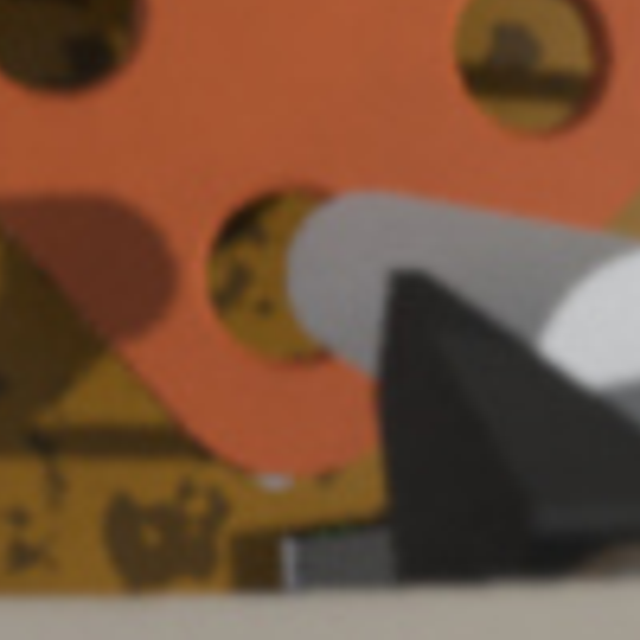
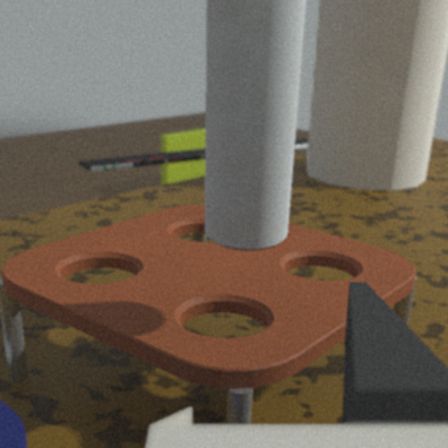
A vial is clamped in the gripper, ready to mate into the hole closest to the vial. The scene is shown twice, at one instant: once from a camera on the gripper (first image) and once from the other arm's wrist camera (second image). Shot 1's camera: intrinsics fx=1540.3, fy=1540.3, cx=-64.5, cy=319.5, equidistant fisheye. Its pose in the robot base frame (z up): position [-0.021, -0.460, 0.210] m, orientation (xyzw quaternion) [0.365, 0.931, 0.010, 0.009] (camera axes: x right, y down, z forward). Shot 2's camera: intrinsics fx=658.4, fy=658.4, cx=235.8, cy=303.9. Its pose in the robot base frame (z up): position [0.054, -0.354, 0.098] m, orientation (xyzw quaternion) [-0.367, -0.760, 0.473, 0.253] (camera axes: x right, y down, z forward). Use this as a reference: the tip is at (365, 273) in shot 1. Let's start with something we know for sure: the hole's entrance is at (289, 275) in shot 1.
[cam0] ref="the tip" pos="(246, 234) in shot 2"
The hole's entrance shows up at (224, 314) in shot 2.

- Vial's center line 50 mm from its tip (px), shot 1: (525, 339)
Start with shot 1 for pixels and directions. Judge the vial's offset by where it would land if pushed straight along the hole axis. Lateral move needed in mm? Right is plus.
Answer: -4.1 mm
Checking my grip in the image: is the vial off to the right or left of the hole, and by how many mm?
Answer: Right, 4.1 mm
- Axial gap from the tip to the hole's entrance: 18.7 mm
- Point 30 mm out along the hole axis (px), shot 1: (355, 274)
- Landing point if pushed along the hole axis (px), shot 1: (323, 274)
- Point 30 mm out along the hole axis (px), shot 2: (228, 182)
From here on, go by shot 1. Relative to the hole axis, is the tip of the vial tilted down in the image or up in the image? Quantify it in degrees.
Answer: Up, 5.8°
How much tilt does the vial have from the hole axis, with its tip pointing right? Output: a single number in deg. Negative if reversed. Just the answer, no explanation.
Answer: 1.4
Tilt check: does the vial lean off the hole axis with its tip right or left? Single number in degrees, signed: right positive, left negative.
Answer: 1.4
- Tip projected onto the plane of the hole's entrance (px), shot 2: (242, 313)
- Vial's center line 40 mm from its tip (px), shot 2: (254, 33)
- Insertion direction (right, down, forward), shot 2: [-0.04, 0.90, 0.42]
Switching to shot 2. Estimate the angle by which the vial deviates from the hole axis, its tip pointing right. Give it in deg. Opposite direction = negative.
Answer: 0.3
